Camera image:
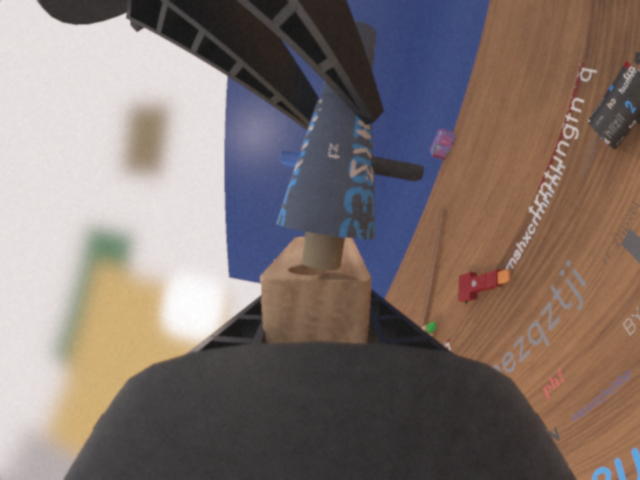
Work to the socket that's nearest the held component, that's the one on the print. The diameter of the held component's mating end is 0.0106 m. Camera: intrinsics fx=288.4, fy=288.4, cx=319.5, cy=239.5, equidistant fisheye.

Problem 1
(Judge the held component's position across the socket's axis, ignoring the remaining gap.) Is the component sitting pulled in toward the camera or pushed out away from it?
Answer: Pulled in toward the camera, 4.1 mm.

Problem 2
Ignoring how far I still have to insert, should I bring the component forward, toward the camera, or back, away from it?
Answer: I should bring it back.

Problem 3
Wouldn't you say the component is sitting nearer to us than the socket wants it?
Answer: Yes

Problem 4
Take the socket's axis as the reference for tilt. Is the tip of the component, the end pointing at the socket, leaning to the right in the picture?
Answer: No

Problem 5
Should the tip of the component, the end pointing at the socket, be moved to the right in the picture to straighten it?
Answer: Yes

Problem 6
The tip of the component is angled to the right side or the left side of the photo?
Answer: It is angled to the left side.

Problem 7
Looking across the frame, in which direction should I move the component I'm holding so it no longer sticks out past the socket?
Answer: To the left.

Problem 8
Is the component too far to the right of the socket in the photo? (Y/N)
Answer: Y

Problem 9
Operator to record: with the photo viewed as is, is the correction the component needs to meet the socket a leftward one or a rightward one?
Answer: Leftward
